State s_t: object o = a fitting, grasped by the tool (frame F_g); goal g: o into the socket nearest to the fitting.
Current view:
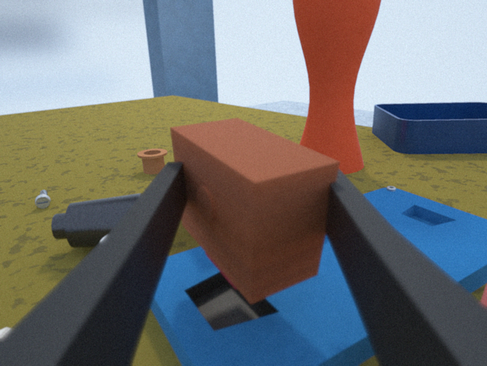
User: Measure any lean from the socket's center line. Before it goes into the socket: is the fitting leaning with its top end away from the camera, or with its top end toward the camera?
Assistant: toward
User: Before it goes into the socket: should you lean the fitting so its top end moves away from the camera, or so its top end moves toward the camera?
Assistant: away
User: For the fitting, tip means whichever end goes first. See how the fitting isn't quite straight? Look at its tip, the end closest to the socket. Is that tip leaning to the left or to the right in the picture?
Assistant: Left
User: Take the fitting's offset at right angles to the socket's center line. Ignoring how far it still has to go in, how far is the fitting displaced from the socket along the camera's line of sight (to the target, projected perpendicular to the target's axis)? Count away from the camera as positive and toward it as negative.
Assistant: +3 mm
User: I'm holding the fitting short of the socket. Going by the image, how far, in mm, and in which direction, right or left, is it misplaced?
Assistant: 7 mm, right
